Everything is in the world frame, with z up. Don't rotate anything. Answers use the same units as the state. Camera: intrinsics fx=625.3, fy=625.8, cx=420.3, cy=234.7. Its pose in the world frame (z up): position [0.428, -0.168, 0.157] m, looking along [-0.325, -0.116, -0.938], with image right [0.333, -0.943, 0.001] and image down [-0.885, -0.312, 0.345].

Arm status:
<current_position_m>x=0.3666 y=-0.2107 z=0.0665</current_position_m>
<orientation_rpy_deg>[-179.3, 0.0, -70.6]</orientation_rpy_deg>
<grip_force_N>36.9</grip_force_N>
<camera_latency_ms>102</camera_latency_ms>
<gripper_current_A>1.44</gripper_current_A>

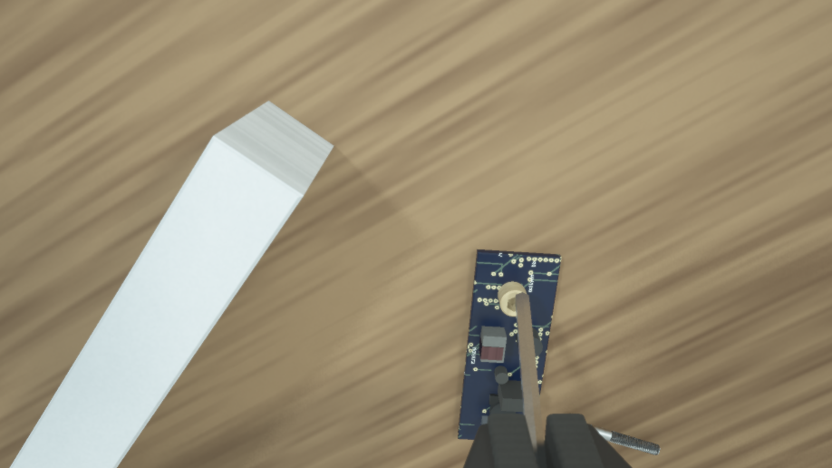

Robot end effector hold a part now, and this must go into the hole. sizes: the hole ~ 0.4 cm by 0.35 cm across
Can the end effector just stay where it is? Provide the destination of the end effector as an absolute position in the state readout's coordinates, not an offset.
x=0.3666 y=-0.2107 z=0.0665

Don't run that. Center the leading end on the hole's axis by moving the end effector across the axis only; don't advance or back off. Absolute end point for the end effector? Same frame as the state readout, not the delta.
x=0.3638 y=-0.2104 z=0.0665
